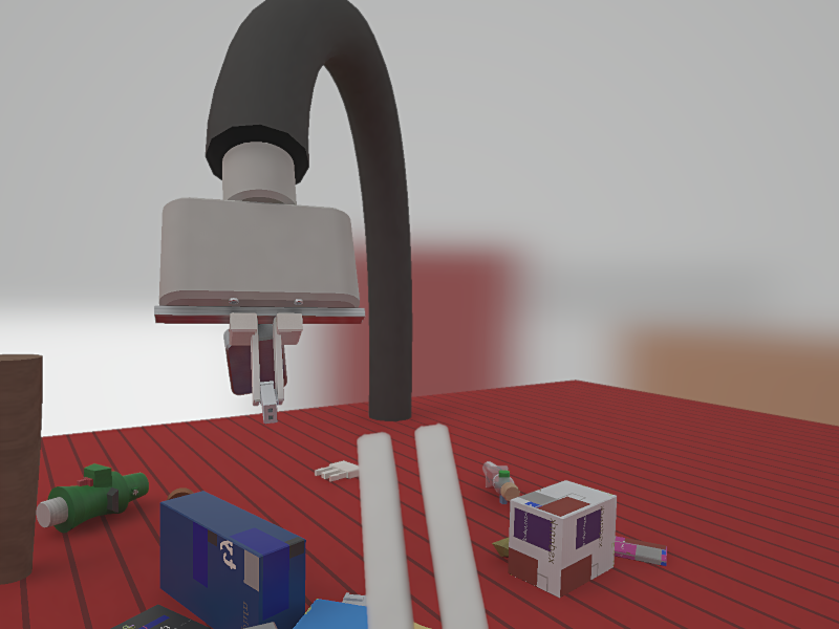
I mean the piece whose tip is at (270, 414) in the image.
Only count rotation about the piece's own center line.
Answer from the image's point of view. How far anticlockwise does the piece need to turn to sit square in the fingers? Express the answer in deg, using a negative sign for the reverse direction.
-5

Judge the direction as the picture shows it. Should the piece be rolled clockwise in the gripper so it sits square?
Yes
